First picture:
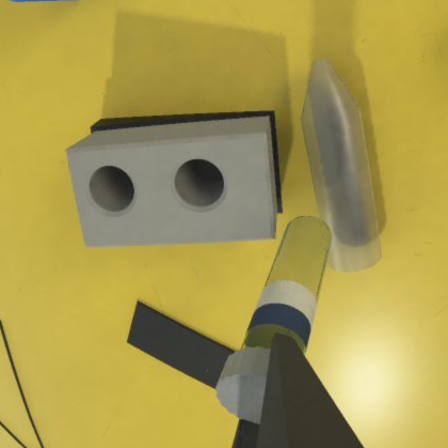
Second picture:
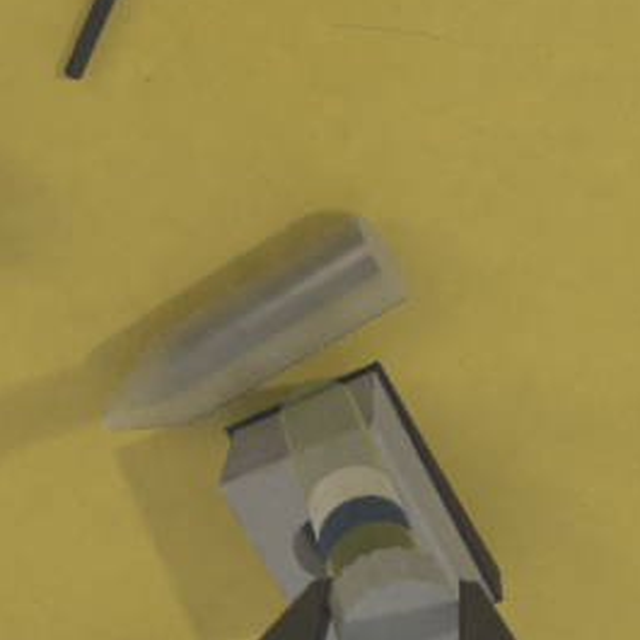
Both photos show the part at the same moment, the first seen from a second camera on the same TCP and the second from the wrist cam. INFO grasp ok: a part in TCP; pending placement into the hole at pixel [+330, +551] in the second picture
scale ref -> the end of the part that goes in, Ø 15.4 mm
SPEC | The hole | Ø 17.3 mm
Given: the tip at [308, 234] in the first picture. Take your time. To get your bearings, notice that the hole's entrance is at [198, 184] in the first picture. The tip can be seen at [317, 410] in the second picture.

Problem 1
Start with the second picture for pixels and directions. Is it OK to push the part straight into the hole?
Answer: Not yet. Tilt the part's rear end 15° to the left and 5° nearer to the camera, pivoting on its tip. Move the part 6.3 mm to the right and 38.8 mm further from the camera. Then slide it straight in.
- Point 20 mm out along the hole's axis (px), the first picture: [186, 205]
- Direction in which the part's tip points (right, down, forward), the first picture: [0.23, -0.45, 0.86]
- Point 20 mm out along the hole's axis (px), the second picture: [326, 600]
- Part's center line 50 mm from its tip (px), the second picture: [375, 562]
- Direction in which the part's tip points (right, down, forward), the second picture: [-0.30, -0.40, 0.86]
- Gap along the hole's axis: 10.8 mm
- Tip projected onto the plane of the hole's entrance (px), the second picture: [320, 390]
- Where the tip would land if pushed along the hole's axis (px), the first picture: [307, 221]
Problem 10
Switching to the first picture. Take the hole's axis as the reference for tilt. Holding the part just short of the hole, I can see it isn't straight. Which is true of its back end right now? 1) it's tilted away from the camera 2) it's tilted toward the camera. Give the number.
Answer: 1
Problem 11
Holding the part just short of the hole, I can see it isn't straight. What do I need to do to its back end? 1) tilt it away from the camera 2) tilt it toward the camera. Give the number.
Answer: 2
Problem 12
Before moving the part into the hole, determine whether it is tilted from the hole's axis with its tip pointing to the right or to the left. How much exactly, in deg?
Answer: Right, 9°
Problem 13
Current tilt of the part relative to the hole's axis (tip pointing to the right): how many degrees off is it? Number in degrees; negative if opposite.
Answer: 9
